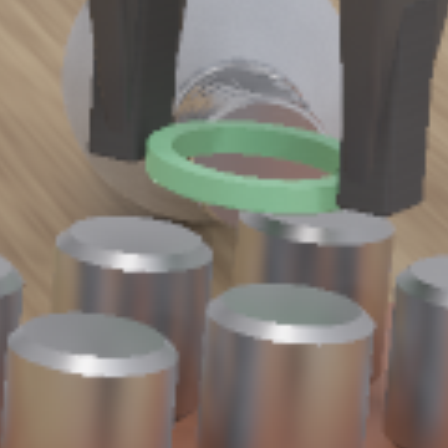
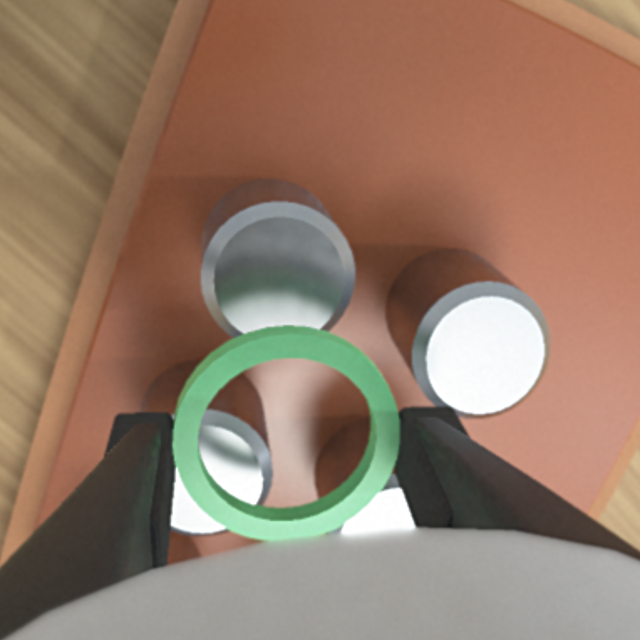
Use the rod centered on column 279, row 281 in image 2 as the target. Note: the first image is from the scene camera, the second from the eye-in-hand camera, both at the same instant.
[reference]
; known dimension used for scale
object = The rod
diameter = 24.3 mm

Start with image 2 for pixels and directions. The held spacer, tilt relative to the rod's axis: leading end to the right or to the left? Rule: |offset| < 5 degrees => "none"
none
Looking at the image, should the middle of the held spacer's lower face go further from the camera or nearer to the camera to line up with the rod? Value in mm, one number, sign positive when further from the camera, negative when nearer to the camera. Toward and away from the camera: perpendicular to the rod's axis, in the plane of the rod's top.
-20.6
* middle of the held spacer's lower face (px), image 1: (256, 180)
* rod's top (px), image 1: (317, 209)
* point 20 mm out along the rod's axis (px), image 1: (327, 90)
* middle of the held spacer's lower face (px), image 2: (284, 430)
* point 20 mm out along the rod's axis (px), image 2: (290, 319)
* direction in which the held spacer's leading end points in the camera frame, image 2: [-0.07, -0.40, 0.92]
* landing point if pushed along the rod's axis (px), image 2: (280, 407)
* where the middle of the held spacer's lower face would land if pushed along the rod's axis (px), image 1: (252, 237)
